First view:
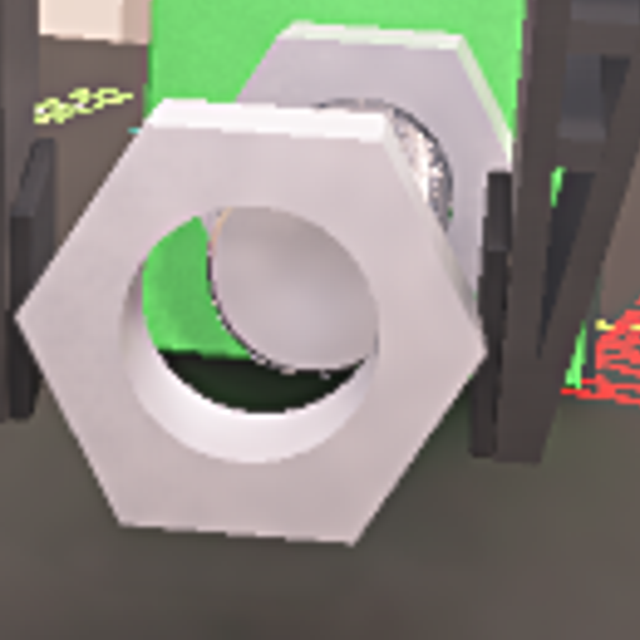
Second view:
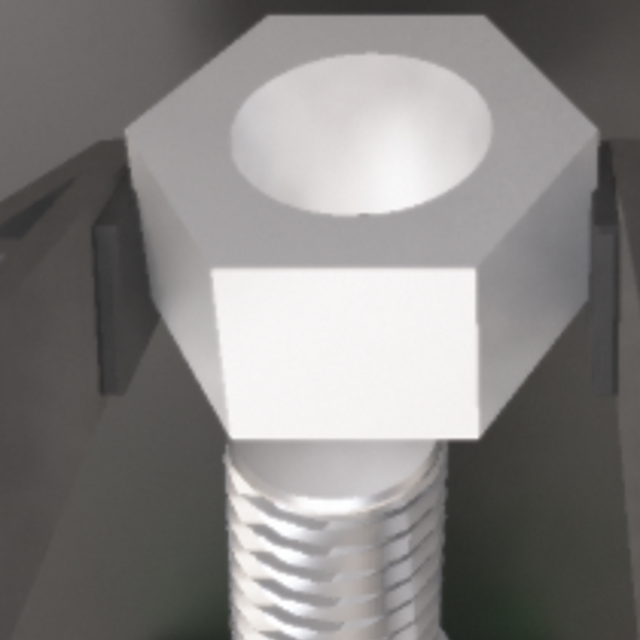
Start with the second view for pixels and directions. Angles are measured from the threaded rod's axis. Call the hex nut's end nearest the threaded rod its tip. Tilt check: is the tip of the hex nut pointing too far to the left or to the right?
right
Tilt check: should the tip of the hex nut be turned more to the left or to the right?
left
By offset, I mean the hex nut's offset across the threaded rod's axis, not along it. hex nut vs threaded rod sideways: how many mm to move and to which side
2.8 mm, left
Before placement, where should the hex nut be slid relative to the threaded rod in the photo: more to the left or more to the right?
It should be slid more to the left.
